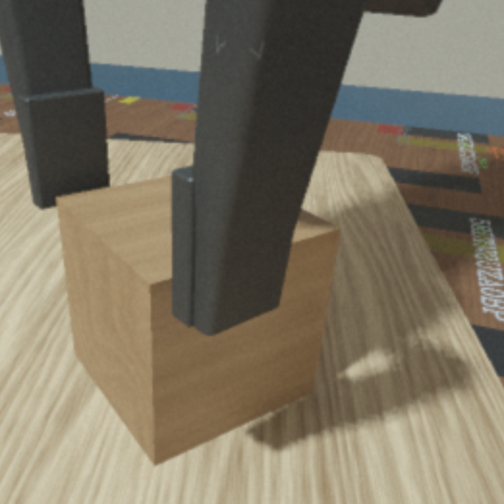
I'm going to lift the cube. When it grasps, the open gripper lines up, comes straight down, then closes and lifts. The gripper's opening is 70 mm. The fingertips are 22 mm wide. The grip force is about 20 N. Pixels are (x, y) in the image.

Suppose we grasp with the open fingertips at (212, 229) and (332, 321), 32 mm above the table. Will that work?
Yes
